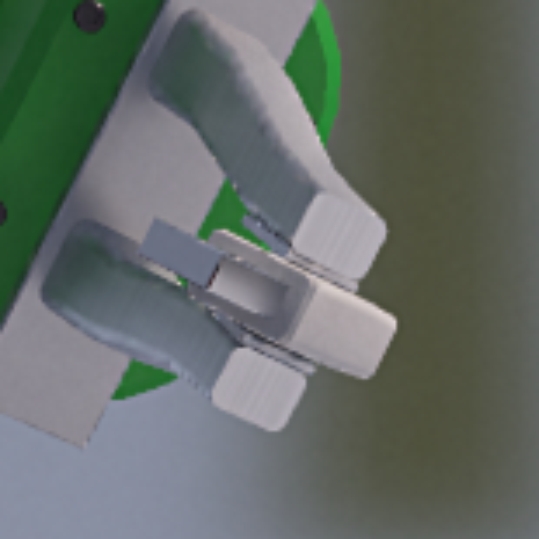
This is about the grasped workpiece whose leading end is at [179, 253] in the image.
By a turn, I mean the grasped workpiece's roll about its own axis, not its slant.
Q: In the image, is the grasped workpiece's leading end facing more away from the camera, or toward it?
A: Toward
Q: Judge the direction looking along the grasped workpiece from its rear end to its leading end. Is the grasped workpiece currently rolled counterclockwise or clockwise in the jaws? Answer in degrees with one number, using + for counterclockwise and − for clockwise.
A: -3
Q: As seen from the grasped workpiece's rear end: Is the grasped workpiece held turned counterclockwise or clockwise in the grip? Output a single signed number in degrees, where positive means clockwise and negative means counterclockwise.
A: 3
